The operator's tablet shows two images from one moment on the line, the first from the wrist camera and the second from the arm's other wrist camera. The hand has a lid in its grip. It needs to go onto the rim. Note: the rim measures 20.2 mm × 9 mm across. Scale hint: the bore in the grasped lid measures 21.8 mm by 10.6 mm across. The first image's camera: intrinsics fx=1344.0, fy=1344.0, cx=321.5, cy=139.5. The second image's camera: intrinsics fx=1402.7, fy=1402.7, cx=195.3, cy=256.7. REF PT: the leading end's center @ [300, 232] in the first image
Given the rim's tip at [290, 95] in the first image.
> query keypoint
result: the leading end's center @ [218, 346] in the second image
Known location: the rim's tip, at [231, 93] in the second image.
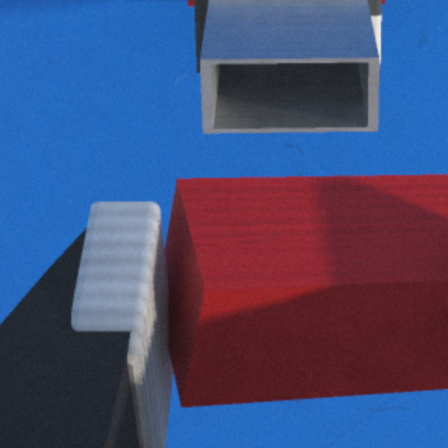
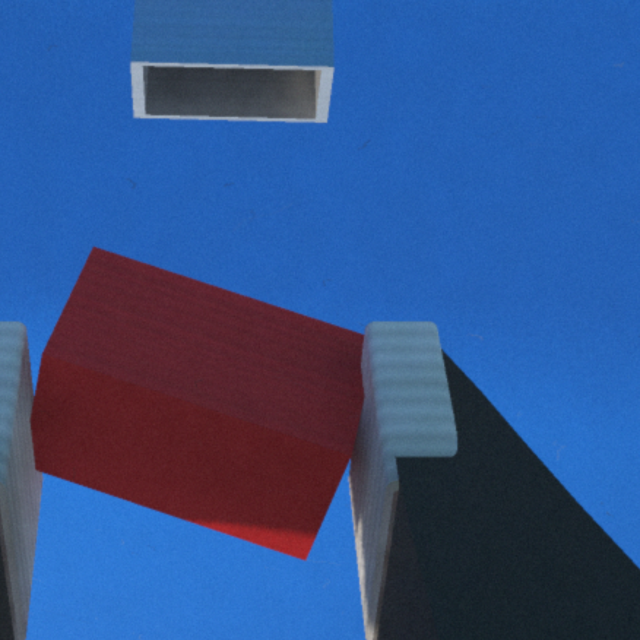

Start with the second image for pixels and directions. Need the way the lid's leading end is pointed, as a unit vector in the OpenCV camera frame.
[0.24, -0.63, 0.74]
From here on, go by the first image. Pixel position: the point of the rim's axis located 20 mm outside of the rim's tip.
[292, 169]
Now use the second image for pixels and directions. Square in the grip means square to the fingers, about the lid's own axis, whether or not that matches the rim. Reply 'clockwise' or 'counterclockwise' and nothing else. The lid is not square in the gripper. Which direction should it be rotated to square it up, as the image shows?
counterclockwise
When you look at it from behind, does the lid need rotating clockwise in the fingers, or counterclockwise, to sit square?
counterclockwise
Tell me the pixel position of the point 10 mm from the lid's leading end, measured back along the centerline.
[190, 426]
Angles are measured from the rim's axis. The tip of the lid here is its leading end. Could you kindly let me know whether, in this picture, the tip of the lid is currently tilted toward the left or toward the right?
The tip is tilted toward the right.
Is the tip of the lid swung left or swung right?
It's swung right.
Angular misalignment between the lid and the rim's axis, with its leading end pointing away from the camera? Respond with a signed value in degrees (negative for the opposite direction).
17
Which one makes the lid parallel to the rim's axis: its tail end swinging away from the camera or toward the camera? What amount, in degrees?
17 degrees away
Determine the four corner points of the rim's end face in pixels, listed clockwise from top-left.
[130, 62], [334, 66], [327, 122], [133, 117]
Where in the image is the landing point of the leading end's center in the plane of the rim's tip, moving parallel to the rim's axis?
[225, 82]
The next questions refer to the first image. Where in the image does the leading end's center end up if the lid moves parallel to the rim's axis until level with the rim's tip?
[296, 109]
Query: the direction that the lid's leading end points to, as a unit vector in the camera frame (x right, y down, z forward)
[-0.24, -0.64, 0.73]
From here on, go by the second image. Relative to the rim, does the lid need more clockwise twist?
No.
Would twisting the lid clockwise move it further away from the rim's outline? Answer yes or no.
Yes
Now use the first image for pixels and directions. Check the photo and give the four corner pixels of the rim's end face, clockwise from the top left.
[199, 59], [379, 57], [378, 131], [202, 133]
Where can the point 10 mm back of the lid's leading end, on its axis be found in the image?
[327, 310]
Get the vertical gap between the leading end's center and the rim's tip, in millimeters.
30.2
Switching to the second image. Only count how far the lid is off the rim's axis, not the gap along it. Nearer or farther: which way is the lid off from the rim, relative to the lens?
Nearer
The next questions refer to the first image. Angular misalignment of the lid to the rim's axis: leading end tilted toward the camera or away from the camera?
Toward
